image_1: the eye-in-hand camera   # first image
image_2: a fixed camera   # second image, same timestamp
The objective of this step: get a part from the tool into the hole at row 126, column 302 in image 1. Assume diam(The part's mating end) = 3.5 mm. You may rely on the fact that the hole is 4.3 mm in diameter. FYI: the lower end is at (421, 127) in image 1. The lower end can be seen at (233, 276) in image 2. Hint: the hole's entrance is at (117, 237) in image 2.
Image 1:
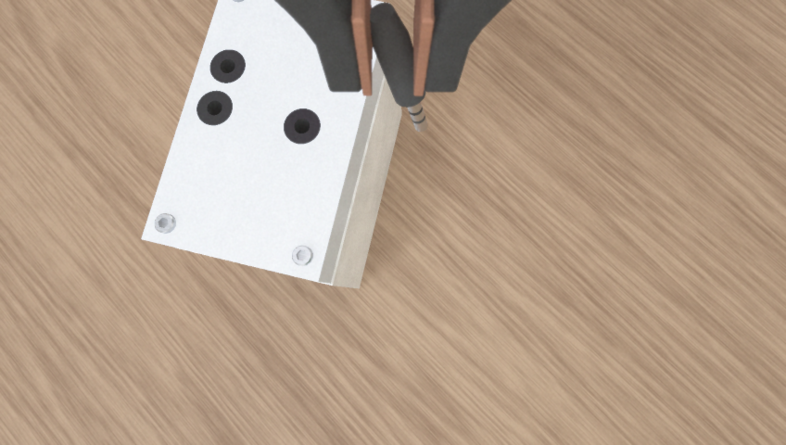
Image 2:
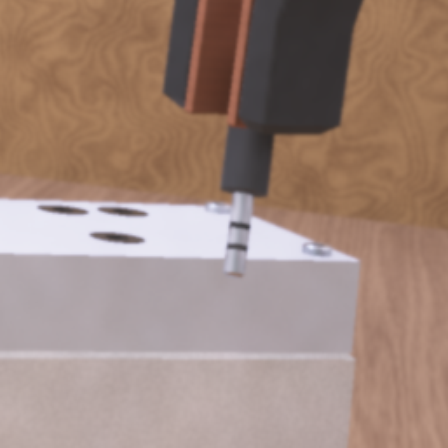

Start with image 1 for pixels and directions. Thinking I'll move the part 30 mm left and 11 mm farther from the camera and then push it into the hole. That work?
Not yet. Swing the part's tail end 7 degrees right and 17 degrees closer to the camera, pivoting on its lower end. Then make that move, and push it straight in.
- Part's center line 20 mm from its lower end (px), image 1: (403, 76)
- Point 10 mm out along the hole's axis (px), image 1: (291, 111)
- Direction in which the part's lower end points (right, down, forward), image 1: [0.26, 0.38, 0.89]
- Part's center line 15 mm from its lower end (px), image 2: (244, 186)
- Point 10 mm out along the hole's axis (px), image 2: (122, 182)
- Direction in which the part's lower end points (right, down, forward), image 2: [-0.17, 0.94, -0.28]
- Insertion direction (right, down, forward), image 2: [-0.09, 1.00, 0.02]
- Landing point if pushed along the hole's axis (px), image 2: (233, 280)
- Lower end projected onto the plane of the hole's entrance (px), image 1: (421, 128)

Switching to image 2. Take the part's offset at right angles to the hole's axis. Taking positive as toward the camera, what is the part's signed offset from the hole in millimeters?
+25 mm

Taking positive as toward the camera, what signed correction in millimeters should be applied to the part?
-25 mm
